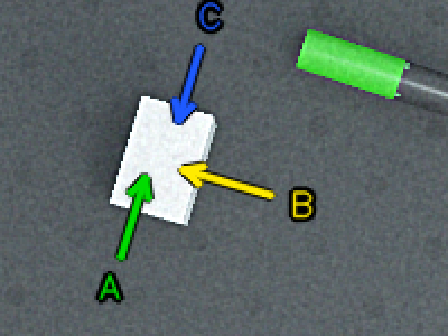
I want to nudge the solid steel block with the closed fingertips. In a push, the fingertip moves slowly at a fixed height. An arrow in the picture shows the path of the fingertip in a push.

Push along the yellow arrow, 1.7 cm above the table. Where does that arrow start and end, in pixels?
From [270, 195] to [183, 170]

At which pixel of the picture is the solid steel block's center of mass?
[165, 162]

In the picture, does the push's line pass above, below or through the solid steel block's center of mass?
Through it

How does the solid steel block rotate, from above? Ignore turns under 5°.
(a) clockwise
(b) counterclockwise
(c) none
c
